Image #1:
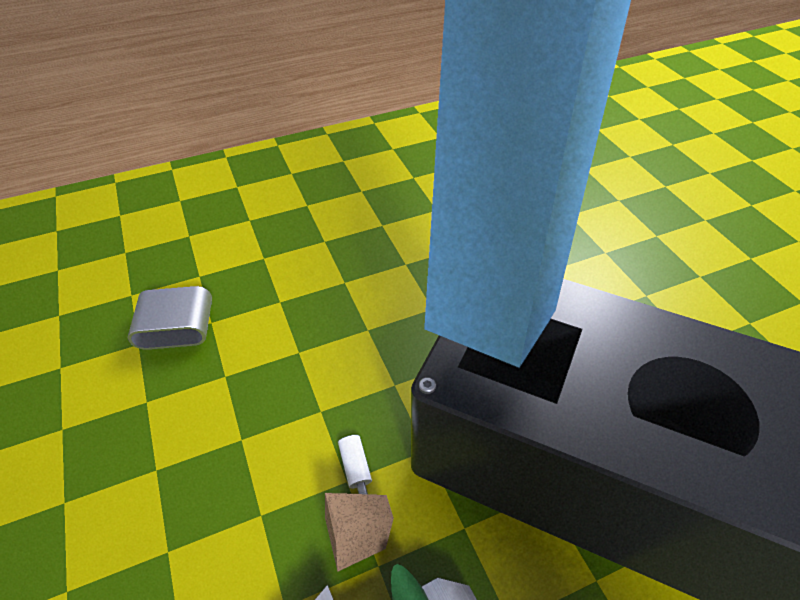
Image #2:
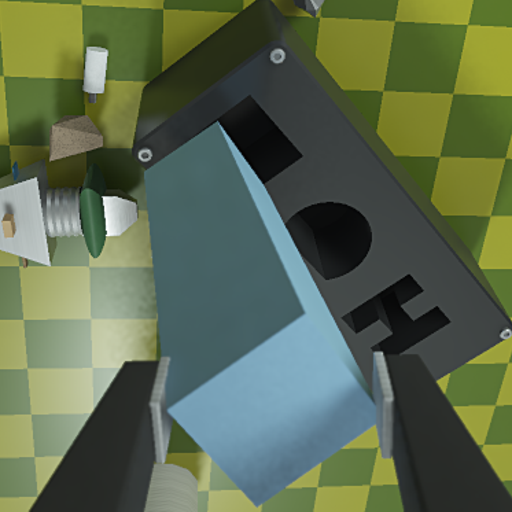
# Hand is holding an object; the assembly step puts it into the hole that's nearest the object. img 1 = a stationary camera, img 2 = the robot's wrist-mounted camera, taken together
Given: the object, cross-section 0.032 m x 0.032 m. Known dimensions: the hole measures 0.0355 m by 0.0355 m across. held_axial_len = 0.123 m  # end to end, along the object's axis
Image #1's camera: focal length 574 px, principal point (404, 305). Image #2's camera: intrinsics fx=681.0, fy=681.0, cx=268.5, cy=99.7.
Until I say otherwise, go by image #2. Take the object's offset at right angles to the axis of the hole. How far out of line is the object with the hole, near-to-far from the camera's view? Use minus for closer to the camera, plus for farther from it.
-2.0 mm
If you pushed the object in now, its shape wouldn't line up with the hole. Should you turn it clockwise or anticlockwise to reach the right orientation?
Turn it anticlockwise.
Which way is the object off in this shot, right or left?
It's off to the left.
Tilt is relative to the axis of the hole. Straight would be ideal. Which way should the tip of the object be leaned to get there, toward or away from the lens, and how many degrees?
Toward the lens, 8°
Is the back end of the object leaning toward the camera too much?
Yes
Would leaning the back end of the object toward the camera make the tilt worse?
Yes
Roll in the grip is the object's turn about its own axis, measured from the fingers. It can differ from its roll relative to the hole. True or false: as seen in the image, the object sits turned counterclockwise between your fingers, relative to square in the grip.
True
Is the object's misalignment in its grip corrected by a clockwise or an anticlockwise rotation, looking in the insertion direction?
Clockwise
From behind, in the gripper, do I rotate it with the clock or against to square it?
with
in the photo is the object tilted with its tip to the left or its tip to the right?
left
